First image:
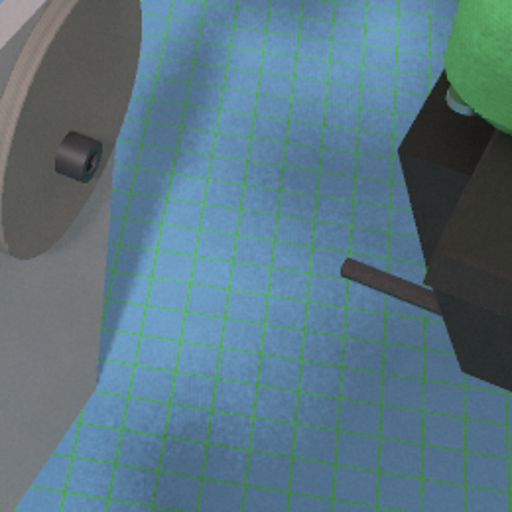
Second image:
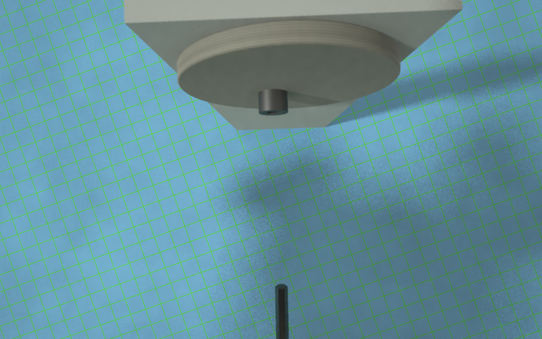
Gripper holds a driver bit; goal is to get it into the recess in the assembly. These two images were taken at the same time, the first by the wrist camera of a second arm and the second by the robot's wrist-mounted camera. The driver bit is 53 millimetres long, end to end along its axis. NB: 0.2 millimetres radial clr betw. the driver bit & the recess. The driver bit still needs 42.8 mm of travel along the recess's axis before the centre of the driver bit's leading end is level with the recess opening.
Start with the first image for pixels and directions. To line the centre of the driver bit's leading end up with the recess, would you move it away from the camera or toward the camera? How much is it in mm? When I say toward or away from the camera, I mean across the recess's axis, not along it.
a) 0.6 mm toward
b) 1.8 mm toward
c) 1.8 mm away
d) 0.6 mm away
b
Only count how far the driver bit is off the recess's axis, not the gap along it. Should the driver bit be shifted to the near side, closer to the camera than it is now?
Yes
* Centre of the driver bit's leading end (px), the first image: (343, 266)
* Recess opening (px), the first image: (92, 162)
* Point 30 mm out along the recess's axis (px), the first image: (266, 230)
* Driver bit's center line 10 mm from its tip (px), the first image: (405, 290)
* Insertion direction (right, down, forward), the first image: [-0.89, -0.37, 0.27]
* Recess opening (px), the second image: (273, 112)
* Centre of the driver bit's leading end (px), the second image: (281, 285)
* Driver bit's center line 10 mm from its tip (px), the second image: (282, 325)
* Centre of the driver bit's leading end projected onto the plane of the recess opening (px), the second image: (276, 114)
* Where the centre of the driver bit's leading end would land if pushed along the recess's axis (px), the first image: (93, 168)
